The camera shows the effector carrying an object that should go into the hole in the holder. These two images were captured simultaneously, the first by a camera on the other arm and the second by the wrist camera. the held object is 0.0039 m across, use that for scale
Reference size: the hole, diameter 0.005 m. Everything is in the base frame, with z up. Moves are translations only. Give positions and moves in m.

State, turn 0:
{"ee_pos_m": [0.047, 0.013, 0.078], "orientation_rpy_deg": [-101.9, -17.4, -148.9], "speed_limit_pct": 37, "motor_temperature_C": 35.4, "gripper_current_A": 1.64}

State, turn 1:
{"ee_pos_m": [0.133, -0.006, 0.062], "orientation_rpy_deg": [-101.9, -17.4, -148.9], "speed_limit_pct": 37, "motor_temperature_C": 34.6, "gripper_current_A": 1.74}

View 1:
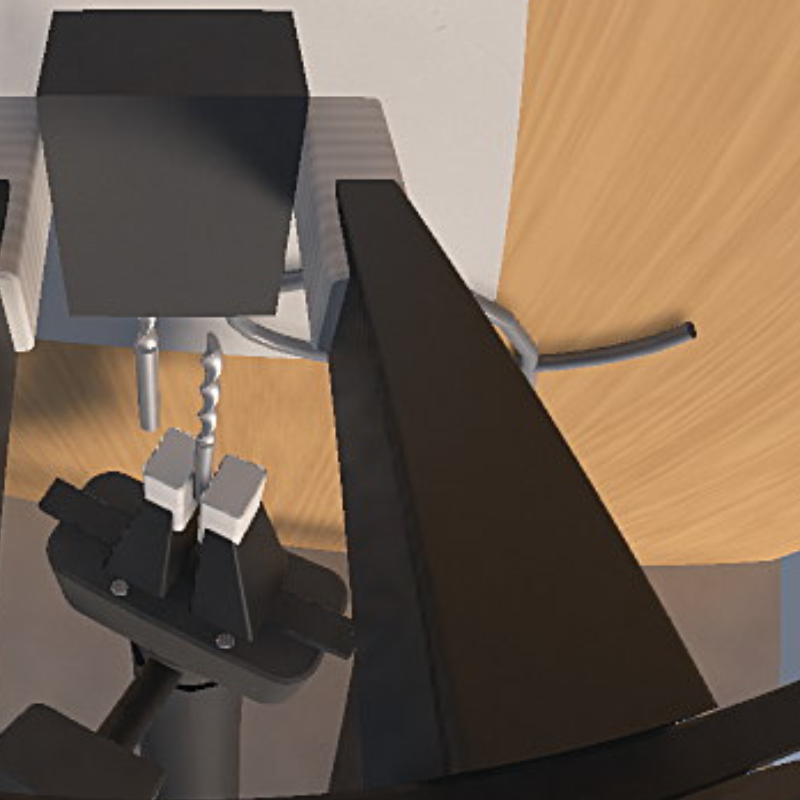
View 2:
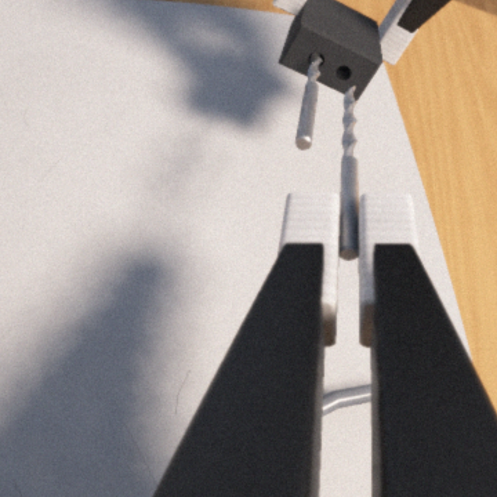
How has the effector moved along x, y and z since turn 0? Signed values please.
[0.086, -0.019, -0.016]

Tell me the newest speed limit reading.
37%

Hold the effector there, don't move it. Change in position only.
[0.000, 0.000, 0.000]
